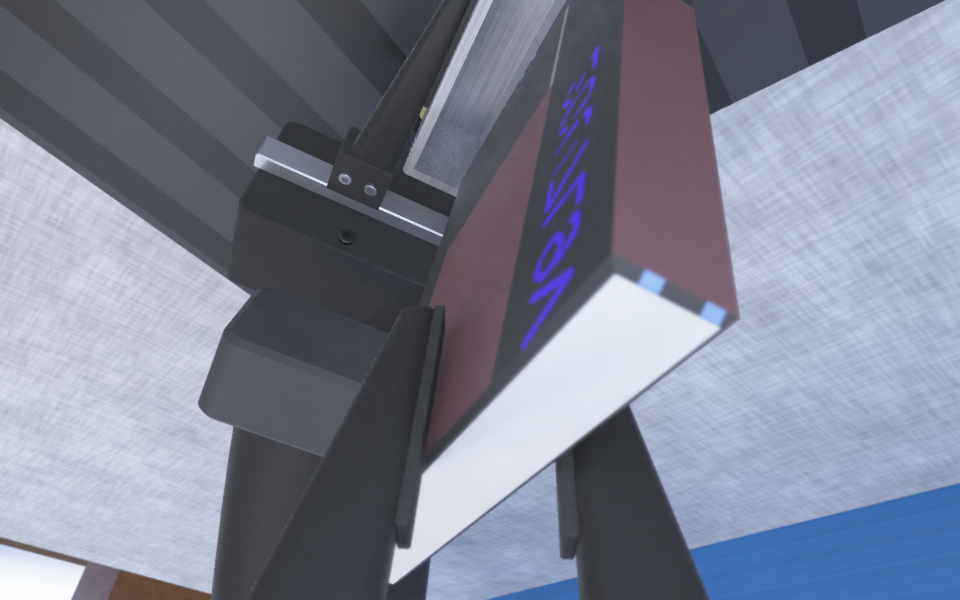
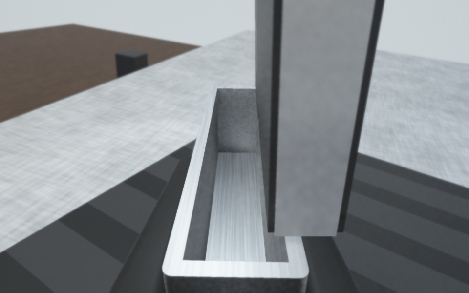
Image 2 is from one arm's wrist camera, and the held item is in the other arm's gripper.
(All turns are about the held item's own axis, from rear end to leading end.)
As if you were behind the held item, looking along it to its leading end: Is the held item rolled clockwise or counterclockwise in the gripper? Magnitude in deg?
clockwise, 25°
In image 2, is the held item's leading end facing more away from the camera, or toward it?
away
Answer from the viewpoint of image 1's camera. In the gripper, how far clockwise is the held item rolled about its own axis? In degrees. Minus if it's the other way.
25
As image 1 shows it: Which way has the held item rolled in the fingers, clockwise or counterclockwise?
clockwise
